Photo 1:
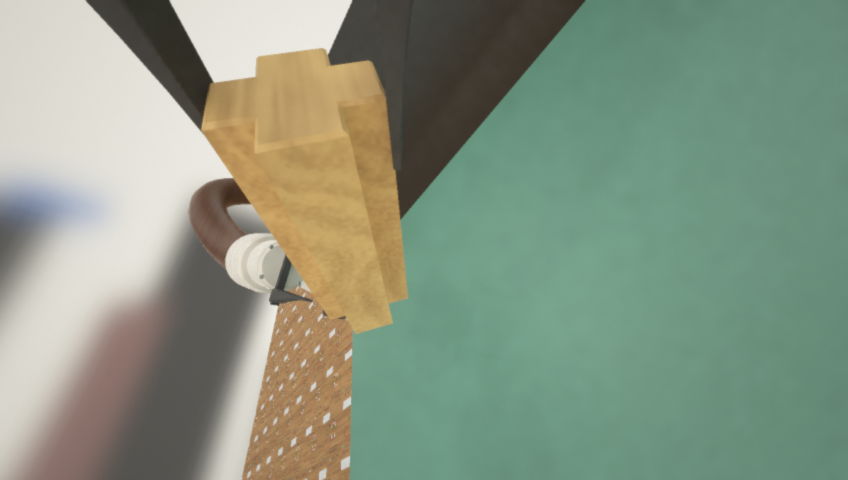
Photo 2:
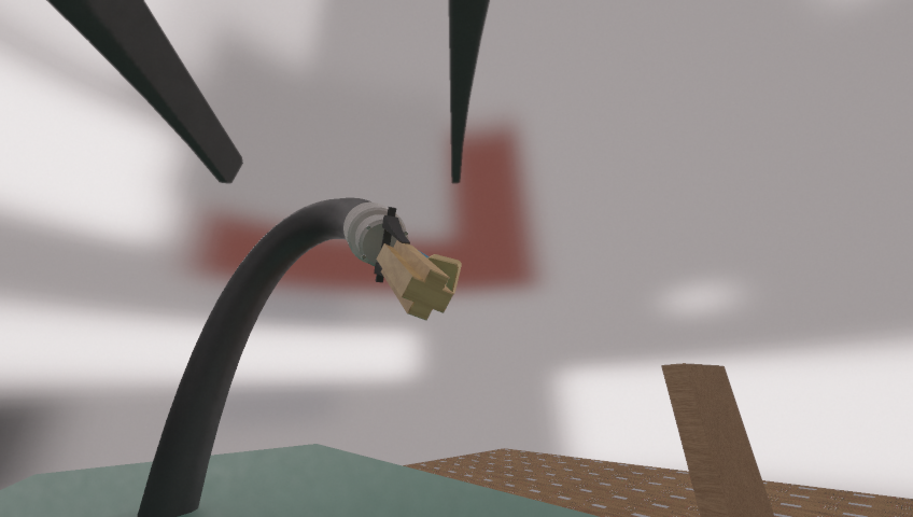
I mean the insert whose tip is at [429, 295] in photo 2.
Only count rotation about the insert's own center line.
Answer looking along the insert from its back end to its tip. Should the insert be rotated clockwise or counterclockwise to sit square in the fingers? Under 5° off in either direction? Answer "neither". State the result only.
Clockwise
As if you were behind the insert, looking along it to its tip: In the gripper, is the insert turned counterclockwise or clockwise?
Counterclockwise
